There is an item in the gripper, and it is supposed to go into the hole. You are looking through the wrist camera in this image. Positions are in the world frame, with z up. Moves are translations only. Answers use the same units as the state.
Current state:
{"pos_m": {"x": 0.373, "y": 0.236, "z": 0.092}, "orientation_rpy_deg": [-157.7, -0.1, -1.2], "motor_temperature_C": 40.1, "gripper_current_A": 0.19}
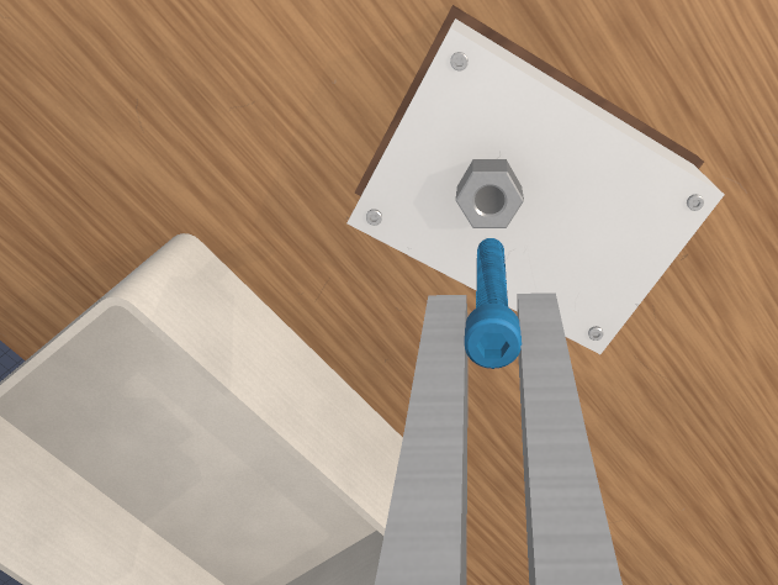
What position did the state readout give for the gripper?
{"x": 0.373, "y": 0.236, "z": 0.092}
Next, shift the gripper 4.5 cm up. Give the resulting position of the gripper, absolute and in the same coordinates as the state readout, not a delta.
{"x": 0.373, "y": 0.236, "z": 0.137}
